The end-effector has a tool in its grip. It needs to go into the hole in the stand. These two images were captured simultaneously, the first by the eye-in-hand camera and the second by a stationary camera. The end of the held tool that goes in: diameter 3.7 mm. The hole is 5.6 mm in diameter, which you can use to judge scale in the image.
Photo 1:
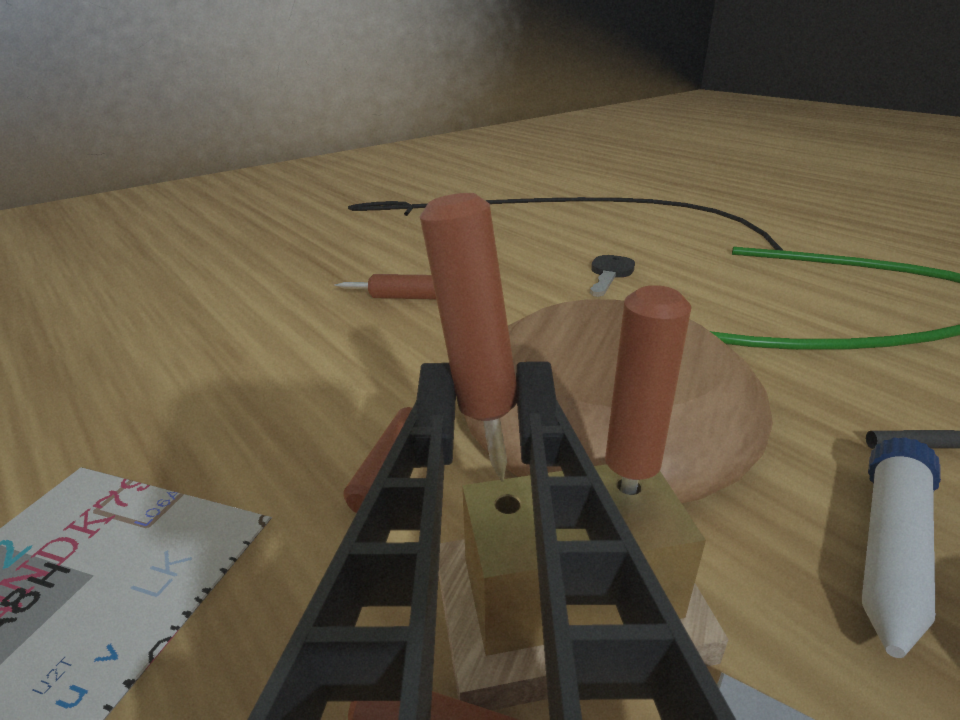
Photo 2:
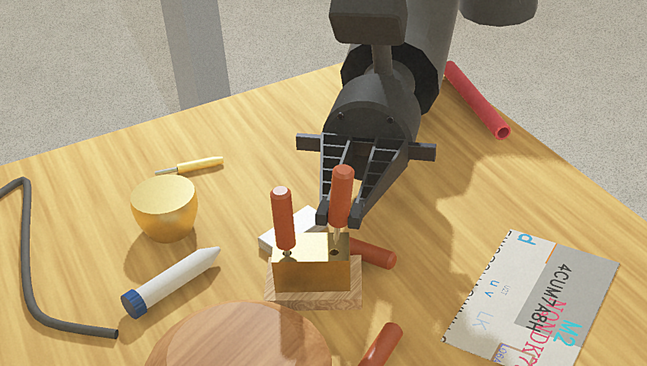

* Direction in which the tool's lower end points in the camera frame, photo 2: [-0.06, 0.73, 0.68]
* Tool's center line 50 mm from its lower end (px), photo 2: (341, 185)
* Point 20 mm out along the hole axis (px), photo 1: (508, 435)
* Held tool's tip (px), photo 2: (335, 244)
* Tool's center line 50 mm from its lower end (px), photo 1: (464, 269)
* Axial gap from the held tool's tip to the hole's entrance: 0.69 cm
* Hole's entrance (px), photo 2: (334, 252)
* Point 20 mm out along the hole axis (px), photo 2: (332, 227)
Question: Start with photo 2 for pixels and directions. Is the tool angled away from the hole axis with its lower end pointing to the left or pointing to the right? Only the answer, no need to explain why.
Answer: Left
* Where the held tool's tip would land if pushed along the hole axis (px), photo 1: (502, 503)
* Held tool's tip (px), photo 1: (502, 480)
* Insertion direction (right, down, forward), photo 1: [0.02, 0.85, 0.52]
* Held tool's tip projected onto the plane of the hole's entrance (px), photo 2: (336, 252)
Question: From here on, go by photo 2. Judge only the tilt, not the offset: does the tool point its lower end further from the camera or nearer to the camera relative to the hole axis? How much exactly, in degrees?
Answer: Further, 6 degrees
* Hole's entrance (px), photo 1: (507, 503)
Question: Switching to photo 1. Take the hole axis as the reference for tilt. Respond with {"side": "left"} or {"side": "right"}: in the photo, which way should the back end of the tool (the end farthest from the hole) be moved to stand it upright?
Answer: {"side": "right"}
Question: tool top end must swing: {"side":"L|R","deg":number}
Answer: {"side":"R","deg":8}
